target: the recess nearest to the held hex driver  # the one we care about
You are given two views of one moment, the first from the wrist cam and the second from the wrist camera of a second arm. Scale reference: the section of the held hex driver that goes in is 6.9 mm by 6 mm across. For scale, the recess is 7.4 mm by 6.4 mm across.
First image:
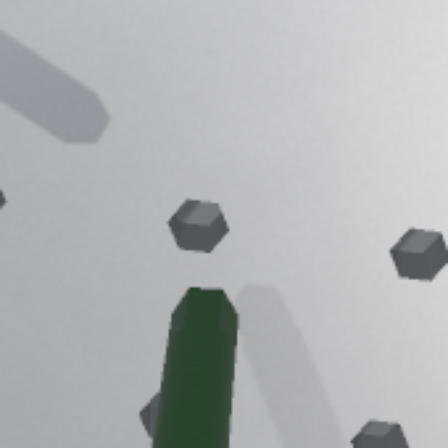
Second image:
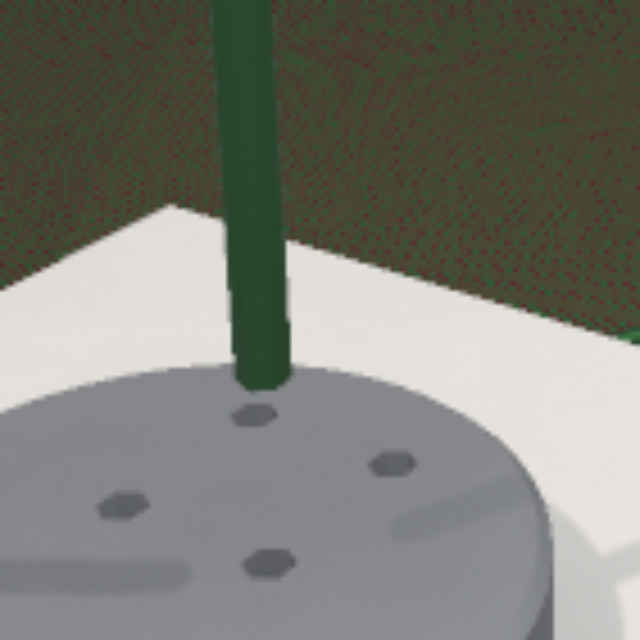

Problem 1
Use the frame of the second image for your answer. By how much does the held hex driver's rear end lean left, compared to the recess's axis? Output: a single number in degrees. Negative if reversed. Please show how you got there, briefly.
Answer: Tip at (263, 381)
30 mm back along its center line: (249, 153)
If it were straight, that would be at (239, 159)
The difference has a component of 11.0 px right
At about 9.05 px/mm, that's 11.0 / 9.05 = 1.2 mm
Its rear end leans asin(1.2 / 30) = 2° that way, so its tip points left
So: -2
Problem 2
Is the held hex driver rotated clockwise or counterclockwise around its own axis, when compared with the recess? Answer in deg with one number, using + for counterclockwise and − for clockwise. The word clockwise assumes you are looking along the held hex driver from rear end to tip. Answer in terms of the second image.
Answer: +7
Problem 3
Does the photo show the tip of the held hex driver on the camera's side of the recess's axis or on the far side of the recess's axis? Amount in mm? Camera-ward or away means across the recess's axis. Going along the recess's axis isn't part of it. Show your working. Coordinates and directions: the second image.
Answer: The second image: tip at (263, 381), recess at (269, 563)
The first image: tip at (205, 312), recess at (198, 226)
Let g be the gap along the axis, d the offset away from the second image's camera, and s the offset to the right in the second image
s ≈ 1.8 mm
In the second image it looks 22.1 mm out along the axis: 0.8 g + 0.6 d = 22.1
In the first image it looks 0.5 mm across the axis (right is positive): -0.82 d - 0.57 s = 0.5
Solving: g = 29.0 mm, d = -1.9 mm
So: Camera's side, 1.9 mm
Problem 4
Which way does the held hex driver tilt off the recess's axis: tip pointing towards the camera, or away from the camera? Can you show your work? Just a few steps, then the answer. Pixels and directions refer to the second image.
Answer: Tip at (263, 381)
30 mm back along its center line: (249, 153)
If it were straight, that would be at (239, 159)
The difference has a component of 4.8 px away from the camera
At about 3.51 px/mm, that's 4.8 / 3.51 = 1.4 mm
Its rear end leans asin(1.4 / 30) = 3° that way, so its tip points towards the camera
So: Towards
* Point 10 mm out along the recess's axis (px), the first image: (199, 260)
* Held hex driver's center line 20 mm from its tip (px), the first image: (195, 402)
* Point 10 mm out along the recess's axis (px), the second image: (262, 501)
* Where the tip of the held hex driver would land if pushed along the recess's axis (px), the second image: (283, 569)
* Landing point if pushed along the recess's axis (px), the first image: (202, 206)
